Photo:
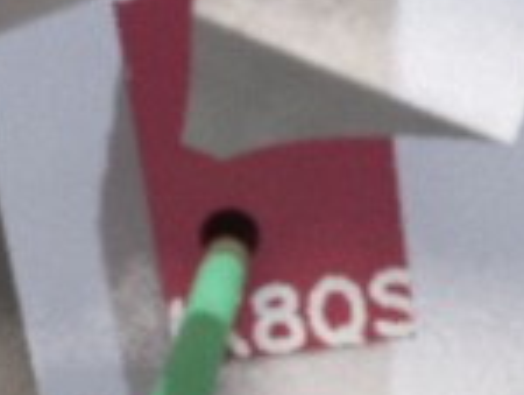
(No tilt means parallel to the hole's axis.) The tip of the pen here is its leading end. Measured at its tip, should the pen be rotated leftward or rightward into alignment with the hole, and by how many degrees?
Leftward, 3°
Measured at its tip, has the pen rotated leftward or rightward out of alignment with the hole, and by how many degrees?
Rightward, 3°
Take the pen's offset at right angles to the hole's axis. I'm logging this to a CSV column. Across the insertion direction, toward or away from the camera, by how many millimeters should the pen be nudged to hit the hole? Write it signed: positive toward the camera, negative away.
2.1
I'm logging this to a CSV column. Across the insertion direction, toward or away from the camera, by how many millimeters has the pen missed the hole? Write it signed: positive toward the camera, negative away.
-2.1
